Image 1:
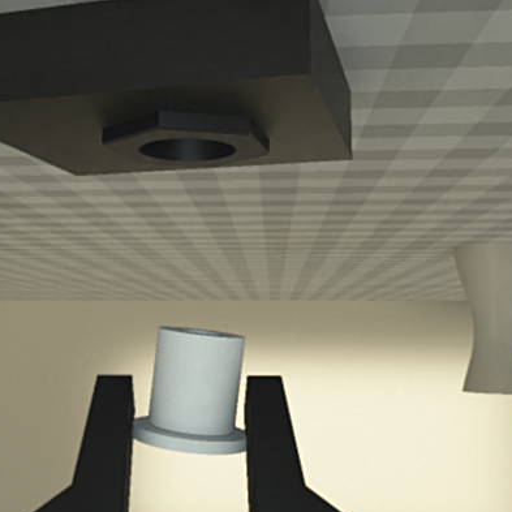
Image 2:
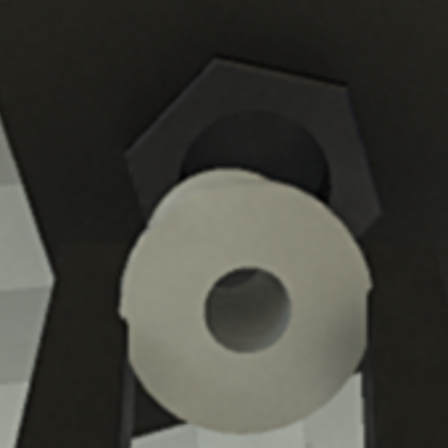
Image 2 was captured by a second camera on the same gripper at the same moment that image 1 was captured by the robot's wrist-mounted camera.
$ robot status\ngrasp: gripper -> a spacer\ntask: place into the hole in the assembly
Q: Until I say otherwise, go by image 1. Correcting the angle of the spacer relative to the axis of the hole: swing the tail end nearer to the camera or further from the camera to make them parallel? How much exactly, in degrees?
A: nearer, 4 degrees
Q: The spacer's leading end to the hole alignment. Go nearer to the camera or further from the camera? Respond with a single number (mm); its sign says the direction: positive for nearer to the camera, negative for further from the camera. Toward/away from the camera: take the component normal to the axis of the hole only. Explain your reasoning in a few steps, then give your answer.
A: Image 1: leading end at (201, 332), hole at (187, 150)
Image 2: leading end at (226, 250), hole at (254, 184)
Let g be the gap along the axis, d the offset away from image 1's camera, and s the offset to the right in image 1
s ≈ 2.5 mm
In image 1 it looks 29.2 mm out along the axis: 0.97 g + 0.23 d = 29.2
In image 2 it looks 5.6 mm out along the axis: 0.29 g - 0.96 d - 0.01 s = 5.6
Solving: g = 29.4 mm, d = 3.0 mm
Final answer: 3.0
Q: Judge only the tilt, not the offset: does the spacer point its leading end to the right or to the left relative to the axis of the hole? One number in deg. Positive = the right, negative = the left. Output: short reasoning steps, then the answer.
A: Leading end at (201, 332)
10 mm back along its center line: (194, 394)
If it were straight, that would be at (201, 395)
The difference has a component of 6.8 px to the left
At about 6.23 px/mm, that's 6.8 / 6.23 = 1.1 mm
Its tail end leans asin(1.1 / 10) = 6° that way, so its leading end points to the right
Final answer: 6
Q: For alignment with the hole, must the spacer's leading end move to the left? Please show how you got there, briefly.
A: Leading end at (201, 332), hole at (187, 150)
Gap along the axis ≈ 29.3 mm
Pushed straight in, it lands at (202, 154)
Its miss has a component of 15.2 px to the right
Scale that way ≈ 6.06 px/mm
Offset = 15.2 / 6.06 = 2.5 mm
Final answer: yes
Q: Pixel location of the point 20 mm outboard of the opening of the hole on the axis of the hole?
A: (186, 273)
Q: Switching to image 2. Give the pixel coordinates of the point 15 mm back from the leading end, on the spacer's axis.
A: (244, 301)
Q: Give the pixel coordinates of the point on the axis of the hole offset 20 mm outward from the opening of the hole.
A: (255, 247)
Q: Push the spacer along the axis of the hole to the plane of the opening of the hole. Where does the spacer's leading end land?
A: (230, 157)
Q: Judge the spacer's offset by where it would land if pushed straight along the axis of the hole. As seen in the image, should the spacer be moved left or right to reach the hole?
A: Right
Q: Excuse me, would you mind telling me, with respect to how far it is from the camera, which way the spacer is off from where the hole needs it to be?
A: Too near the camera
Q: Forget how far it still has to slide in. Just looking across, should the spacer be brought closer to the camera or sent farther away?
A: farther away
